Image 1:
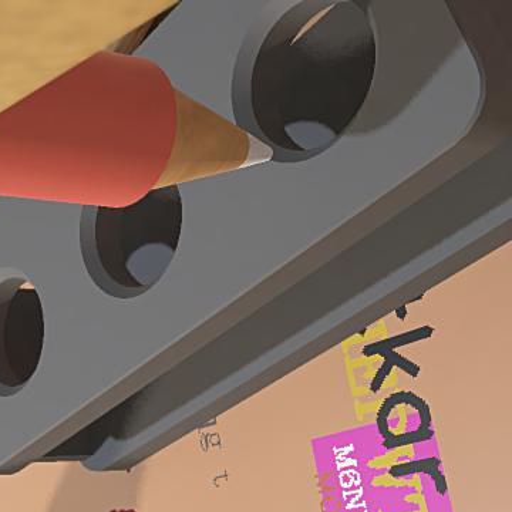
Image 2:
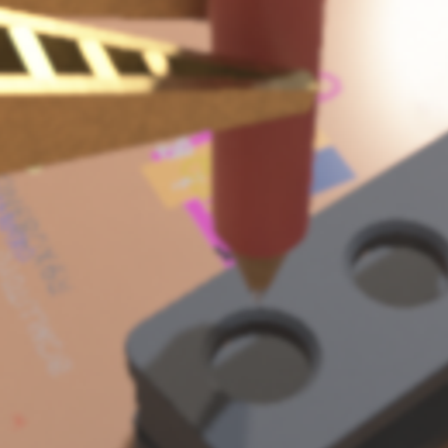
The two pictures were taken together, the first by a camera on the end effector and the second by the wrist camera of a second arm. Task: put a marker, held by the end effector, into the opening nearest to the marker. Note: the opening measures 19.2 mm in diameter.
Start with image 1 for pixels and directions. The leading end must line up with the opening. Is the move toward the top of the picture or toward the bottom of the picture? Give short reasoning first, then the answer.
Leading end at (267, 153), opening at (299, 71)
Gap along the axis ≈ 3.5 mm
Pushed straight in, it lands at (287, 156)
Its miss has a component of 86.0 px toward the bottom of the picture
Scale that way ≈ 8.28 px/mm
Offset = 86.0 / 8.28 = 10.4 mm
Answer: Up
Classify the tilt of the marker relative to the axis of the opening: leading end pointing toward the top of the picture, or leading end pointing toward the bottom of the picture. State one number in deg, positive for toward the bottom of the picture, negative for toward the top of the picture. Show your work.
Leading end at (267, 153)
30 mm back along its center line: (77, 126)
If it were straight, that would be at (77, 129)
The difference has a component of 3.0 px toward the top of the picture
At about 9.04 px/mm, that's 3.0 / 9.04 = 0.3 mm
Its tail end leans asin(0.3 / 30) = 1° that way, so its leading end points toward the bottom of the picture
Answer: 1
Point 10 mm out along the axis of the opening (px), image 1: (241, 61)
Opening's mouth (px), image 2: (260, 356)
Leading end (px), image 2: (257, 299)
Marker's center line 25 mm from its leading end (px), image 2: (260, 212)
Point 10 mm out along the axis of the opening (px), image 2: (261, 323)
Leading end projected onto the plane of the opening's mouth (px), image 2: (257, 311)
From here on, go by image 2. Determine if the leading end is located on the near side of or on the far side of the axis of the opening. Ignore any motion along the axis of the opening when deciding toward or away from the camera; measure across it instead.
Far side
